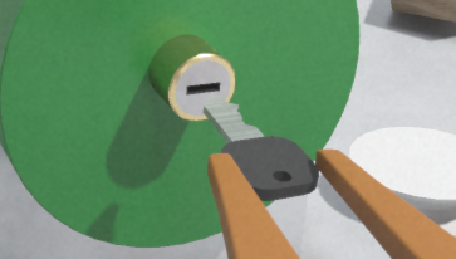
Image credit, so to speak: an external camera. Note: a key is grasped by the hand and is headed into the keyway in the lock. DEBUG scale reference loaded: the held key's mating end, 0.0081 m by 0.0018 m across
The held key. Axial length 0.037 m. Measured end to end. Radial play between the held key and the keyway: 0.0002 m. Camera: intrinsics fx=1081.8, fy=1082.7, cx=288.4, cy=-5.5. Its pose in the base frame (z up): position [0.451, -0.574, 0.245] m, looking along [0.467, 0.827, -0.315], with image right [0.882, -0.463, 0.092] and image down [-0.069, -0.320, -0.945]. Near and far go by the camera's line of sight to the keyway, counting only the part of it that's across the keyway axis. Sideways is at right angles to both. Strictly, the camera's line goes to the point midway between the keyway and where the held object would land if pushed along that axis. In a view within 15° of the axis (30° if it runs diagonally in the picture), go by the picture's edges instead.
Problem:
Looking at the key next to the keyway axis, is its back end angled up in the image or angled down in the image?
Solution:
Down
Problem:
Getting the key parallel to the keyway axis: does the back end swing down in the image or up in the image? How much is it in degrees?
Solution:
Up, 4°
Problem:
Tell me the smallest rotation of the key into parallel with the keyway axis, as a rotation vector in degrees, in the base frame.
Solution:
[-7, 0, -1]
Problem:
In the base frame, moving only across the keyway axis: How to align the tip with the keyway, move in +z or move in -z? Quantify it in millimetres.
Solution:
0.0 mm
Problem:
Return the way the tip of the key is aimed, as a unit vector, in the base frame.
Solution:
[-0.02, 0.99, 0.12]
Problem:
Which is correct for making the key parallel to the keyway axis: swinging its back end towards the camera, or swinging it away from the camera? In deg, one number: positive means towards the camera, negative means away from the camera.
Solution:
+6
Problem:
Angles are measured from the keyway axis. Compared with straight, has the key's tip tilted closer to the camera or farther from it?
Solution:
Closer to the camera.
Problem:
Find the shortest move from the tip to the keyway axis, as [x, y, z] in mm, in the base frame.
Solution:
[0.2, 0.0, 0.0]
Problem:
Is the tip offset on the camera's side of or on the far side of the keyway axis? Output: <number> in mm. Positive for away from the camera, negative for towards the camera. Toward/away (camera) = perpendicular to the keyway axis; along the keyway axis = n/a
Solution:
-0.1
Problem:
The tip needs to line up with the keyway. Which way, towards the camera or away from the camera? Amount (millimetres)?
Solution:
Away, 0.1 mm
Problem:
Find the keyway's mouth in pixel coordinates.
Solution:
(203, 88)
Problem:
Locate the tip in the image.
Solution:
(214, 100)
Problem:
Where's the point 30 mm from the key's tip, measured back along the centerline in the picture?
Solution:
(273, 173)
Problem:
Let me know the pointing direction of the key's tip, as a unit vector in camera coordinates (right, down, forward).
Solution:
[-0.47, -0.43, 0.77]
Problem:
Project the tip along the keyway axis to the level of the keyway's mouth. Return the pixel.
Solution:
(202, 88)
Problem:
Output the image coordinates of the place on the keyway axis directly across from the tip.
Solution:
(215, 100)
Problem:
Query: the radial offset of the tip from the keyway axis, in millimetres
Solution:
0.2 mm
